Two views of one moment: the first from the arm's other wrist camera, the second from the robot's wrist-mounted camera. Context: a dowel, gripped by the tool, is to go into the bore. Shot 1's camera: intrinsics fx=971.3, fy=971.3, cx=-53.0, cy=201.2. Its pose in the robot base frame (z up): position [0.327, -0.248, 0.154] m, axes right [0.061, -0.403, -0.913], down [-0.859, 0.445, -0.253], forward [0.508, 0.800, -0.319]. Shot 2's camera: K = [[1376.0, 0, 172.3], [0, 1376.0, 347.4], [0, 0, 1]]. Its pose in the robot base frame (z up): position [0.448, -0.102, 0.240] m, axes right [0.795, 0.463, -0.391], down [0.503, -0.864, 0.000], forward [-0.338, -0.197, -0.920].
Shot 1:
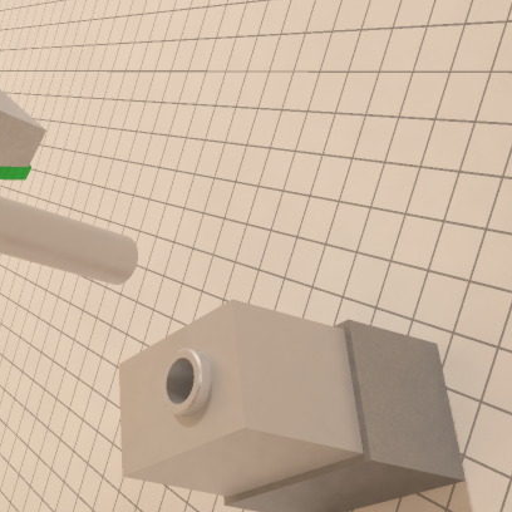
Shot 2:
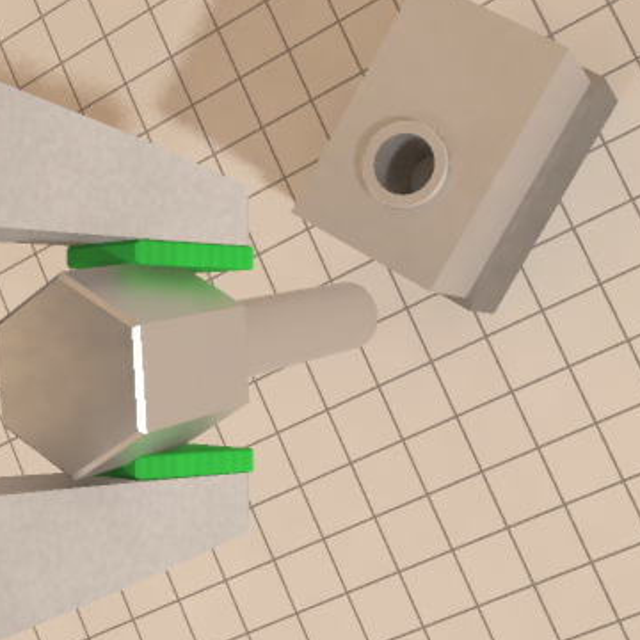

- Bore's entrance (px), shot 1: [179, 380]
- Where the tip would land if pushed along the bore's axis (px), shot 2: [397, 318]
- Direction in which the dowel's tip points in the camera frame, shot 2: [0.56, -0.12, 0.82]
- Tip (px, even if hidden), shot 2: [350, 315]
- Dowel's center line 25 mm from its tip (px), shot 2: [249, 337]
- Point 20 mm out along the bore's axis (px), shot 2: [367, 145]
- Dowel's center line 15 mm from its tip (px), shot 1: [57, 241]
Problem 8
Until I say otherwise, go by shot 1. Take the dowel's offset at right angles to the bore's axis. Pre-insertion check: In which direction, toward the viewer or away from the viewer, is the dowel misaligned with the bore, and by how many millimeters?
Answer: Toward the viewer, 12.4 mm
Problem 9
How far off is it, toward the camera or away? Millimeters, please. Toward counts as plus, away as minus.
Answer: +12.4 mm
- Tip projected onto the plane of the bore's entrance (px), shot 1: [241, 293]
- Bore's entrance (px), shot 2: [403, 164]
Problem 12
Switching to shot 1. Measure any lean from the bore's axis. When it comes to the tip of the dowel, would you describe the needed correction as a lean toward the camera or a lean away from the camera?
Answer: Toward
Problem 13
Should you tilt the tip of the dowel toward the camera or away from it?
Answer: toward
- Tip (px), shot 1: [123, 261]
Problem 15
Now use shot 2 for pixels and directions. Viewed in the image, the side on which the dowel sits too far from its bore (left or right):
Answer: Left
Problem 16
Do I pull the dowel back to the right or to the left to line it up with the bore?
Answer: right
